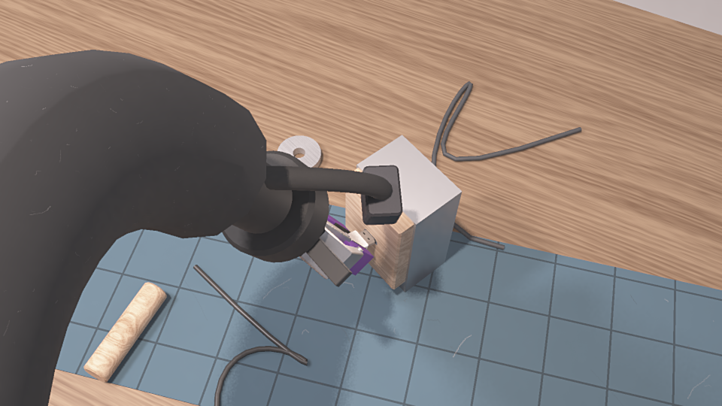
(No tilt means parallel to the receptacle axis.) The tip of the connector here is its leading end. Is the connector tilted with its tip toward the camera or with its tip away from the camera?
It's tilted 12° with its tip away from the camera.

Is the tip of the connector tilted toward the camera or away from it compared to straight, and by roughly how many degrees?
Away from the camera, 12°

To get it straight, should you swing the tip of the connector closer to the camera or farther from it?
closer

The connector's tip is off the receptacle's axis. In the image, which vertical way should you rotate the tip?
Up

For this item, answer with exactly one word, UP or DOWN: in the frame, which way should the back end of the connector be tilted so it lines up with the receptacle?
DOWN
